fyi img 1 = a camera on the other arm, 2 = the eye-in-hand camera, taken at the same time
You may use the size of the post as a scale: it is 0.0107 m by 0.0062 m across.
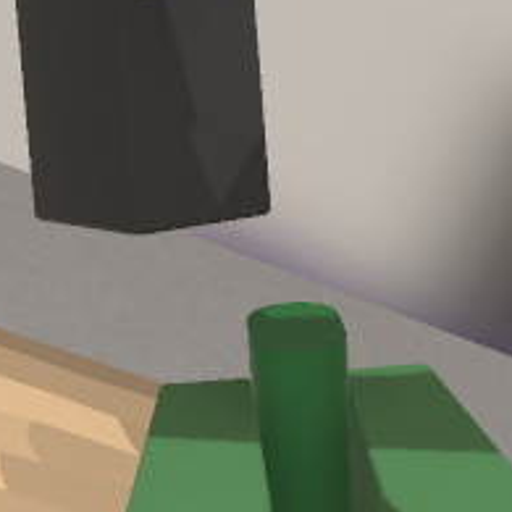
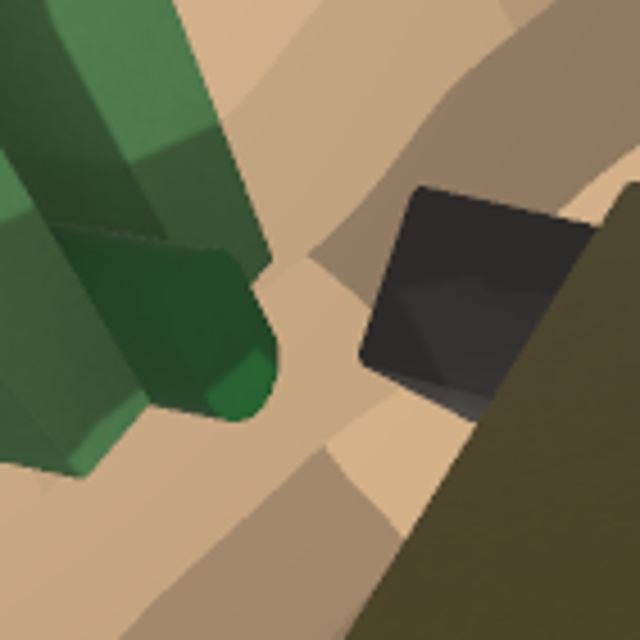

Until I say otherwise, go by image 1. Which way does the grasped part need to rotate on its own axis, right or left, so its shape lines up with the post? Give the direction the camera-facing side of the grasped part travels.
Left
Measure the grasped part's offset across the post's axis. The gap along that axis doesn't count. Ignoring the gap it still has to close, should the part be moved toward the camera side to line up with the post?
Yes
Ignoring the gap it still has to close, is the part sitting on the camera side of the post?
No
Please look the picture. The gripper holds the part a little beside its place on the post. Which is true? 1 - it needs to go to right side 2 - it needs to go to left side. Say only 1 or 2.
1
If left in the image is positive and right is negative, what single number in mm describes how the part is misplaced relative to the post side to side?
+9.2 mm
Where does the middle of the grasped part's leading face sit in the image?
(149, 217)
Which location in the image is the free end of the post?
(295, 326)
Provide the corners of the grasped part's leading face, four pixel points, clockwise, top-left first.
(31, 220), (159, 201), (276, 214), (136, 236)
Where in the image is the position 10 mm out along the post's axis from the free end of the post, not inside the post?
(286, 176)
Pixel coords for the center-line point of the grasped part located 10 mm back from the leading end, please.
(136, 69)
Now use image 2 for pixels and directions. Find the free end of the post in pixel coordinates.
(226, 337)
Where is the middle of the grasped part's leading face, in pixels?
(443, 308)
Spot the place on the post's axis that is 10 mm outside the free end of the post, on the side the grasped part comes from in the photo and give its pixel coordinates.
(377, 364)
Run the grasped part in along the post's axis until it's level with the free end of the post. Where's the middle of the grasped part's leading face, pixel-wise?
(344, 292)
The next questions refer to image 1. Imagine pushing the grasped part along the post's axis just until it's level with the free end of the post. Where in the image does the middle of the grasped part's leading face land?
(157, 315)
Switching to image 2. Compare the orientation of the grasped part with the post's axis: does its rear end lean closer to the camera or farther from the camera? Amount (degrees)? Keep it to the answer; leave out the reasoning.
Farther, 4.6°
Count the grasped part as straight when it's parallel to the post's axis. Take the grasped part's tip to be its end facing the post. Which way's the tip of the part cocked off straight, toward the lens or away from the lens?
Toward
